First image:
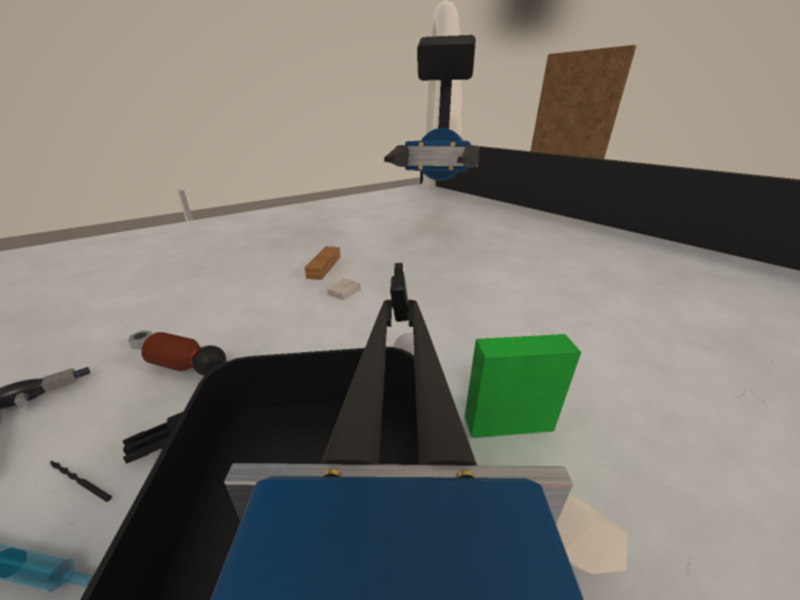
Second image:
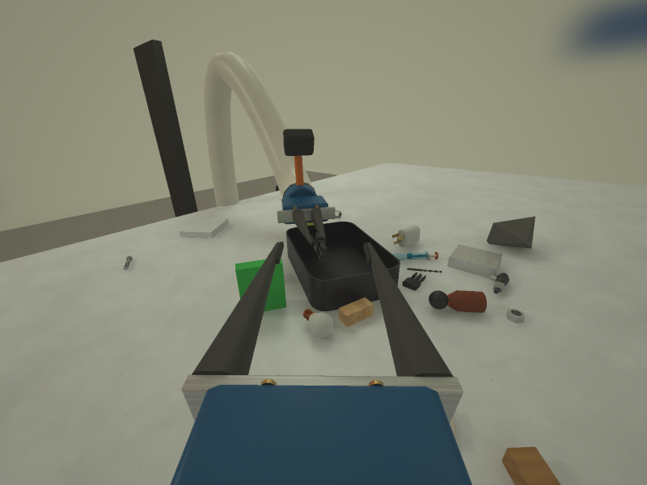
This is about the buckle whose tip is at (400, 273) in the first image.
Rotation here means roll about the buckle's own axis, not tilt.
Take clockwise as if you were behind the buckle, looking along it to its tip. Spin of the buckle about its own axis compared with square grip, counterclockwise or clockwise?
counterclockwise
